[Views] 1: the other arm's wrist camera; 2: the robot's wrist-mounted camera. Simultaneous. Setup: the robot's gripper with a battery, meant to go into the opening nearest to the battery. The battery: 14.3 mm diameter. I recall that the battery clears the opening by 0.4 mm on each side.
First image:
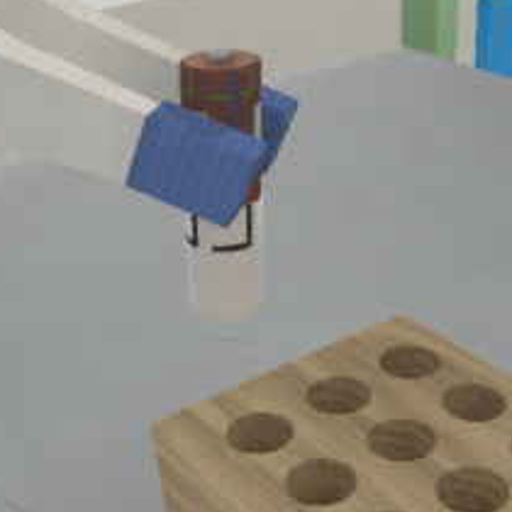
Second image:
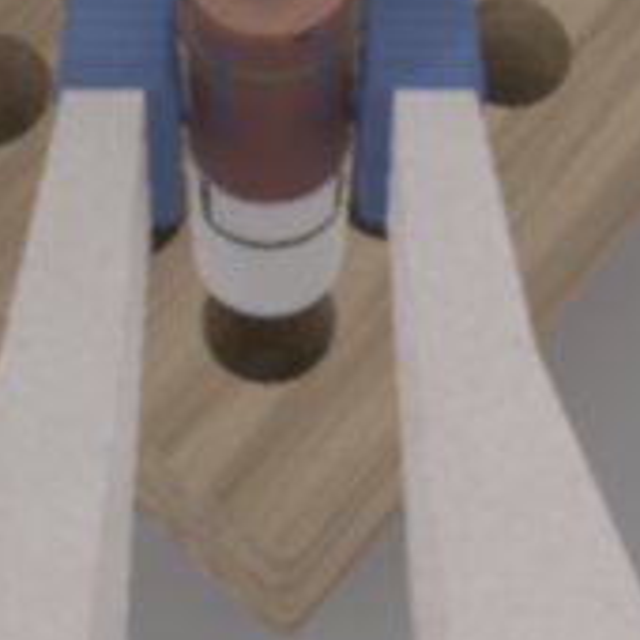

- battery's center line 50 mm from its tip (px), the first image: (220, 58)
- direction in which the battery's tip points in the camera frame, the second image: [0.00, 0.54, 0.84]
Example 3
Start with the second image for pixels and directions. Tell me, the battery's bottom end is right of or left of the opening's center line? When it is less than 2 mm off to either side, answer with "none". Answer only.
none
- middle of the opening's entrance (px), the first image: (260, 432)
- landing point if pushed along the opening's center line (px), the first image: (240, 431)
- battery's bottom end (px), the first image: (226, 301)
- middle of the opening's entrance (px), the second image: (268, 319)
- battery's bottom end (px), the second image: (268, 247)
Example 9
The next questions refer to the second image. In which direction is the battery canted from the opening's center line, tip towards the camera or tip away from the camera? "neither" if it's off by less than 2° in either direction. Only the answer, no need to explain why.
towards
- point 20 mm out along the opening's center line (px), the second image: (266, 252)
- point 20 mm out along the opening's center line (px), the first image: (252, 355)
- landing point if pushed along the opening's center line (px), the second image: (273, 356)
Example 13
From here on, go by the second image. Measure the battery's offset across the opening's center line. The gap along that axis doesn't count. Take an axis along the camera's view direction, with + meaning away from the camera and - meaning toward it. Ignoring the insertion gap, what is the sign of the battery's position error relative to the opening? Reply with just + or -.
-
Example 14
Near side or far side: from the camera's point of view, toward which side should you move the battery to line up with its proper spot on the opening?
Far side
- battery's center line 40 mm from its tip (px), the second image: (268, 31)
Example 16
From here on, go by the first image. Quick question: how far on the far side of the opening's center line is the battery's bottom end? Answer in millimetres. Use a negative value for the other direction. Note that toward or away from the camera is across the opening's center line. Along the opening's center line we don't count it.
1.0
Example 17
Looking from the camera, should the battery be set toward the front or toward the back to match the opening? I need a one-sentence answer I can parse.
It should be set toward the front.
